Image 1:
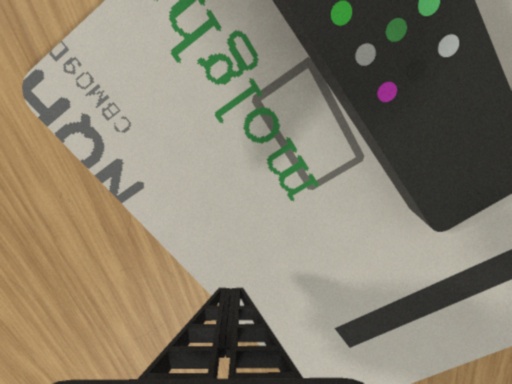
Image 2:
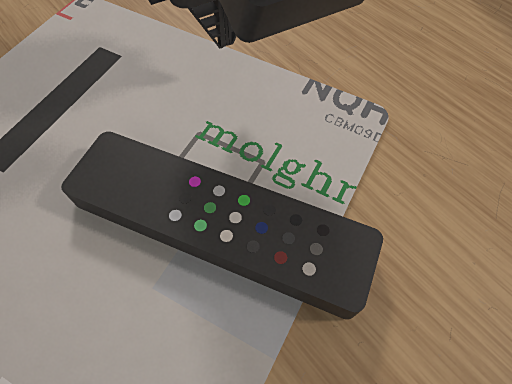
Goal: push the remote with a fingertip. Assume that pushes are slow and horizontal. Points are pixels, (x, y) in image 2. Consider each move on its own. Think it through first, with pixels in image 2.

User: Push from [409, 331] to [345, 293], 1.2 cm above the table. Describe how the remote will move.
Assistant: Center of mass: [217, 217]
Looking along the push, its line passes 0.1 cm left of the center of mass.
That leaves almost no lever to turn it.
Answer: It slides along with almost no turn.

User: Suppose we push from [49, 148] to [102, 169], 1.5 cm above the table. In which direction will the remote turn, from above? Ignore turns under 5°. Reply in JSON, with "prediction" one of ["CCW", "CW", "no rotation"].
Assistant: Center of mass: [217, 217]
The line of the push goes through the center of mass.
That leaves almost no lever to turn it.
Answer: {"prediction": "no rotation"}
